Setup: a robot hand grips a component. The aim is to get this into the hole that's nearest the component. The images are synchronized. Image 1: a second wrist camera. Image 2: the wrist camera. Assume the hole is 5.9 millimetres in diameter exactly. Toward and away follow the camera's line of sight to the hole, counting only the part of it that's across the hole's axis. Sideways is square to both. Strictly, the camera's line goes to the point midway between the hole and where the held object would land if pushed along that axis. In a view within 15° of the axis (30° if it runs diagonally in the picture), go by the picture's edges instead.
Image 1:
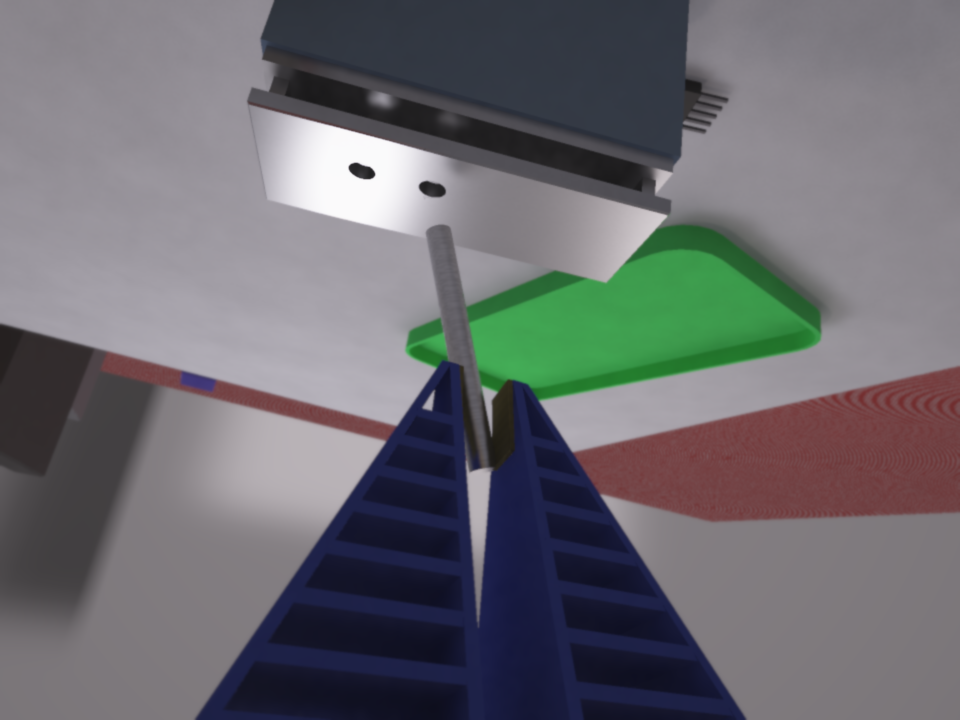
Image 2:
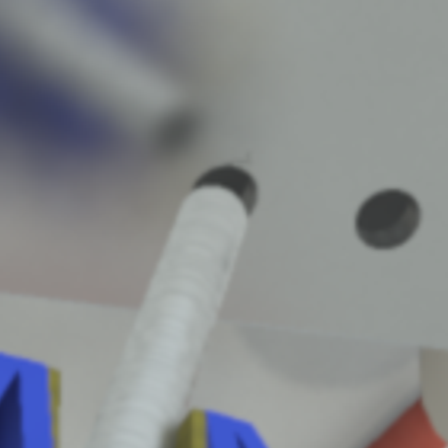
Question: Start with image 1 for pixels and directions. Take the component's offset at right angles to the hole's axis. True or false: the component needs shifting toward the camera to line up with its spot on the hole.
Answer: True
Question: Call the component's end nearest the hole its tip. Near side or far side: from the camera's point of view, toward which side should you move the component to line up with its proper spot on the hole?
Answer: Near side
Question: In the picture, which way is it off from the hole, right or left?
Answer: right
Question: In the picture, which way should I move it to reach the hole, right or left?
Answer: left
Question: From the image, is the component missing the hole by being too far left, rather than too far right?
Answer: No
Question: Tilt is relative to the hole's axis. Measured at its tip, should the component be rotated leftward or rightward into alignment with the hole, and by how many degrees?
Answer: Rightward, 19°
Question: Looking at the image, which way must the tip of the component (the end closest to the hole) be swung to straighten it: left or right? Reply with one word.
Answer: right
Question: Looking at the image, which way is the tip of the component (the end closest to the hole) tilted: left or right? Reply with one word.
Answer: left
